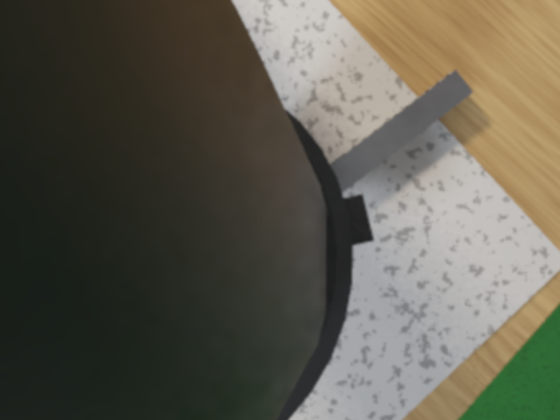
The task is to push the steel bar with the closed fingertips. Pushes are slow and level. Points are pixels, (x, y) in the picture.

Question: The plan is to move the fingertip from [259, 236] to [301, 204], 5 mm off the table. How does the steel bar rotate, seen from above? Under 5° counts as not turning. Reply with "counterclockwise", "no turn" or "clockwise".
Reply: no turn
